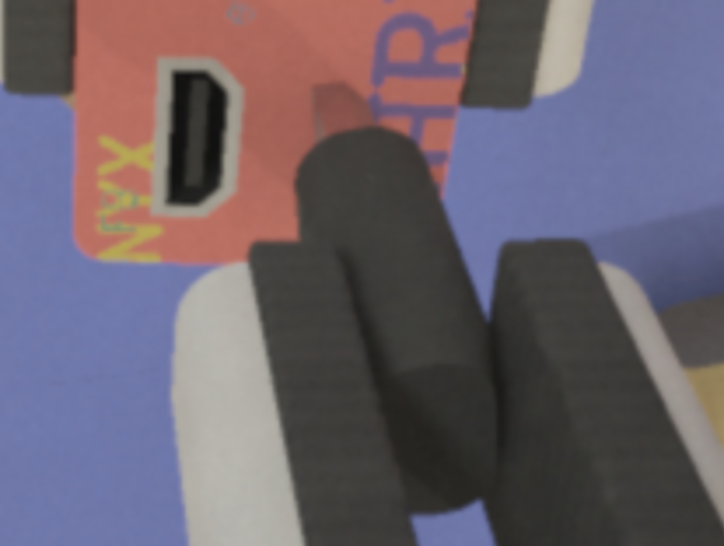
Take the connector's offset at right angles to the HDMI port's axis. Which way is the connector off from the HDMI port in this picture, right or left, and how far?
Right, 12.0 mm

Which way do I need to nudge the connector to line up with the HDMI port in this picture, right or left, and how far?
Left, 12.0 mm

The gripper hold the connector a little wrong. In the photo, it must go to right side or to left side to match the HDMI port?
Left side

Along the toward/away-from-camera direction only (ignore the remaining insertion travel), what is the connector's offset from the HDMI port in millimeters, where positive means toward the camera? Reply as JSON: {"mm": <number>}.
{"mm": -2.0}

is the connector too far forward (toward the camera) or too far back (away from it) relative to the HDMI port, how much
too far back, 2.0 mm

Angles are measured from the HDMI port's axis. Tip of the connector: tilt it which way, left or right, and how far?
5° to the right

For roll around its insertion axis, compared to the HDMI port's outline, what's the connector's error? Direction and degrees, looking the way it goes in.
Counterclockwise 8°

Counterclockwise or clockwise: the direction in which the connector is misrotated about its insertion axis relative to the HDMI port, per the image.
counterclockwise

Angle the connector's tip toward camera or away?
toward

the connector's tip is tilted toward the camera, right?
no
